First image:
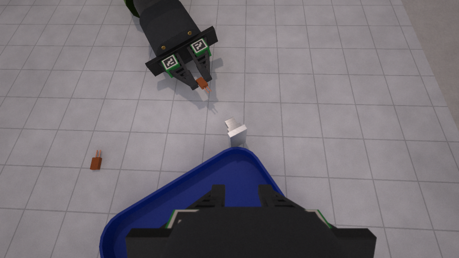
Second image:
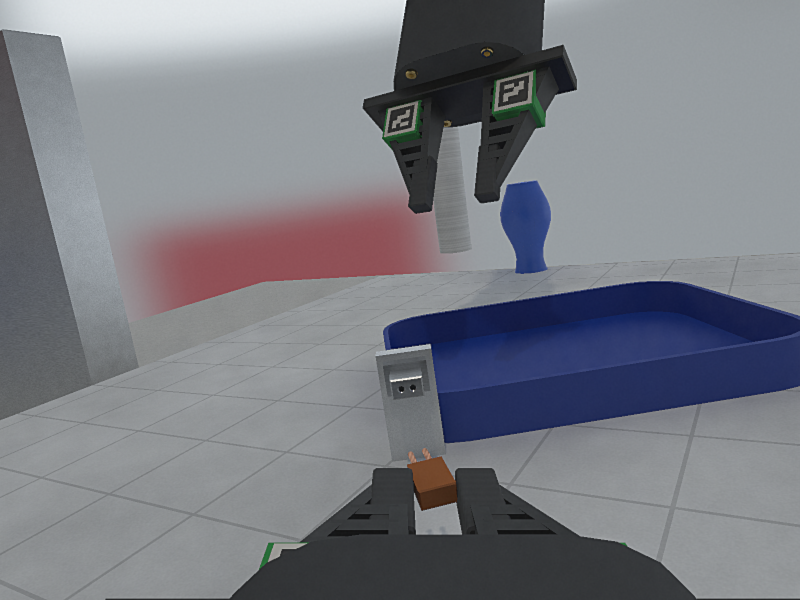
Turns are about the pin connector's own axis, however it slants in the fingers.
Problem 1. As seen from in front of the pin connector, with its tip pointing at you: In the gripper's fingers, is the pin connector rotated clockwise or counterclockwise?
clockwise
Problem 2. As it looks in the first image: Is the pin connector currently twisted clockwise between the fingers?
yes
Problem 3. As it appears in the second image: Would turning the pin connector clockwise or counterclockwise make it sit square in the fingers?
clockwise
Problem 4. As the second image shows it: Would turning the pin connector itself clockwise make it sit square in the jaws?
yes
